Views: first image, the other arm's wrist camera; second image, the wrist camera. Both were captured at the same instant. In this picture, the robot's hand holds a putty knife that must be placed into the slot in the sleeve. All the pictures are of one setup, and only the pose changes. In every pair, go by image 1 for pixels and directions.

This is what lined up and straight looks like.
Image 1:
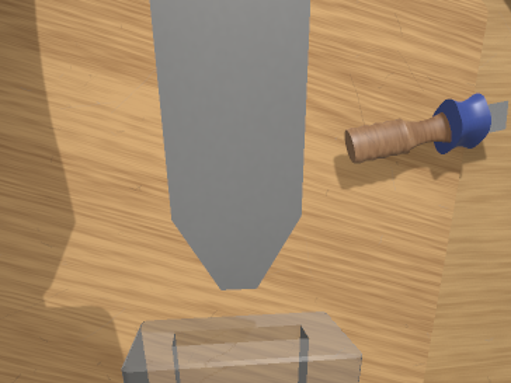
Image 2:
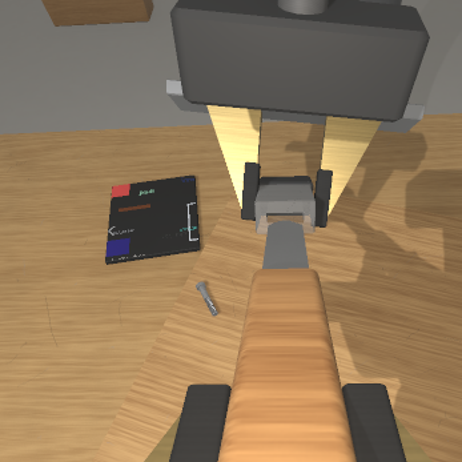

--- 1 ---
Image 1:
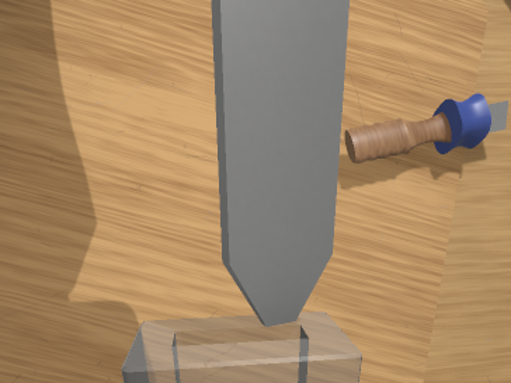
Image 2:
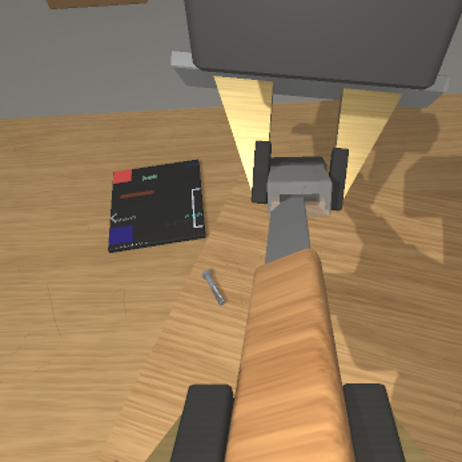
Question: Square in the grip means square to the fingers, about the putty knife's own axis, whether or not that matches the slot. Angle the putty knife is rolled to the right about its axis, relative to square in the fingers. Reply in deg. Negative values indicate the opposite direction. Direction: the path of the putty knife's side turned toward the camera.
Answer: 22
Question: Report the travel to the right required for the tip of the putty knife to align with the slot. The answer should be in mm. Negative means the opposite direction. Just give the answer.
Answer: -4.9
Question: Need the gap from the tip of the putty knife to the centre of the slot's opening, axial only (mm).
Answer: 1.4
